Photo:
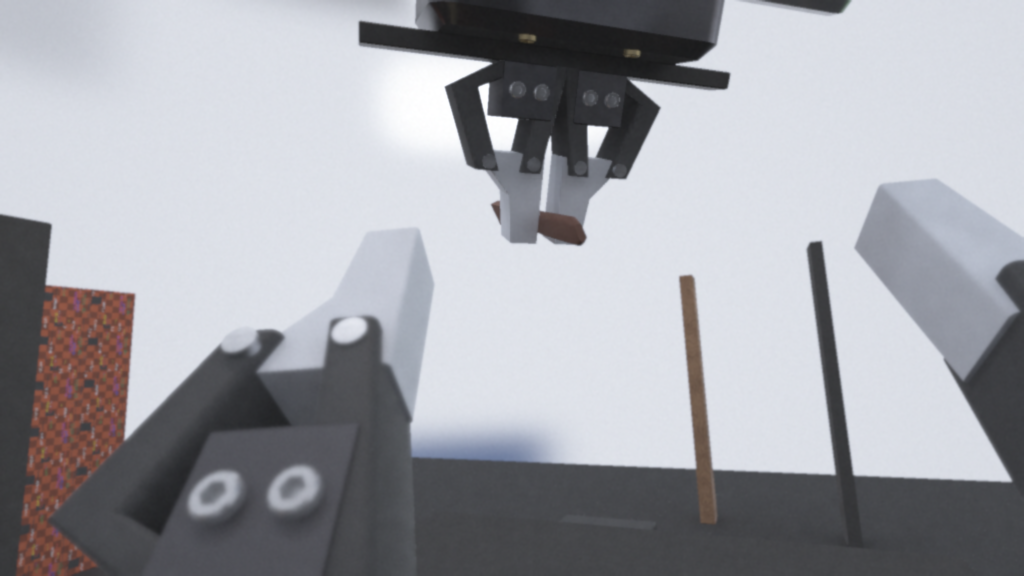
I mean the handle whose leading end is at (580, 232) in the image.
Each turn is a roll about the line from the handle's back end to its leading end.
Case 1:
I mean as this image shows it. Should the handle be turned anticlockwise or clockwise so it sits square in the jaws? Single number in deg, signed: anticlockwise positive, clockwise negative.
-29
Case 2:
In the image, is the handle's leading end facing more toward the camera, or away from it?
toward
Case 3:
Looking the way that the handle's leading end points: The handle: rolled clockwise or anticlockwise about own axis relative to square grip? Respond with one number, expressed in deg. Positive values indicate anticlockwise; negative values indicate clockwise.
-29
